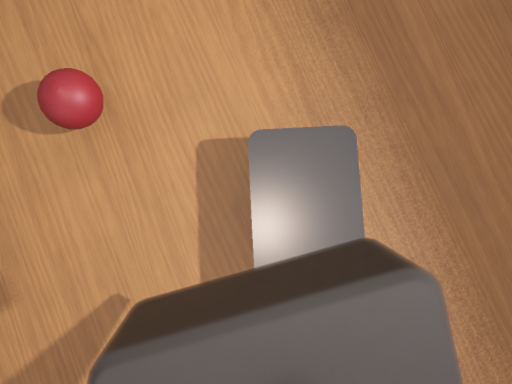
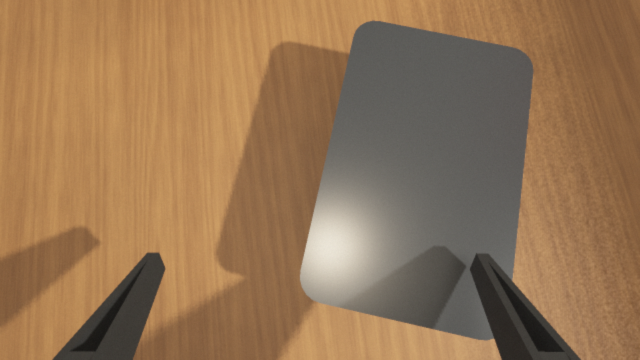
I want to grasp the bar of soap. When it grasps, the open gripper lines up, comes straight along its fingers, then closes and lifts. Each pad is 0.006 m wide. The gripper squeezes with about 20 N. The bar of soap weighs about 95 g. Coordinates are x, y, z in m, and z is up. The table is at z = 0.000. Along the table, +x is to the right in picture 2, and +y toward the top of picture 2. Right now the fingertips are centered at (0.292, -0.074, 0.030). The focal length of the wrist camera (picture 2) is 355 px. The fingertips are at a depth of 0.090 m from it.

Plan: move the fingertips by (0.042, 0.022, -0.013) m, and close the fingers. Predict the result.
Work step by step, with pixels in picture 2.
Open fingertips: (327, 185) and (586, 186)
Their height above the table: 0.017 m
Way in: a finger hits the bar of soap at (321, 227).
Answer: A finger hits the bar of soap on the way in.

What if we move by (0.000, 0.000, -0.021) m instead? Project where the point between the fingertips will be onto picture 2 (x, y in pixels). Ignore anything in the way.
(318, 260)
